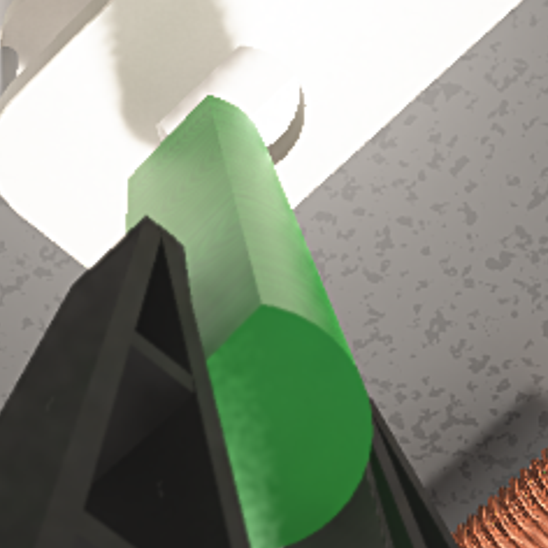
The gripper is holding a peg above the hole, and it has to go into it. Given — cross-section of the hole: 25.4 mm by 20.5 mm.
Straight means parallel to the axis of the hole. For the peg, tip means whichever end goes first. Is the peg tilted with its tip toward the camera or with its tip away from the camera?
It's tilted 16° with its tip away from the camera.

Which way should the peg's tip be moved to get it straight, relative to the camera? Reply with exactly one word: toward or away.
toward

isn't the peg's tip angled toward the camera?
no

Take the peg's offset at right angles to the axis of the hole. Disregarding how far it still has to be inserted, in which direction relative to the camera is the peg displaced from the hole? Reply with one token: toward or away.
away

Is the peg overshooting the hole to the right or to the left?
left

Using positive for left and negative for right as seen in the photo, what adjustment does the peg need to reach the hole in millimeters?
-7.1 mm
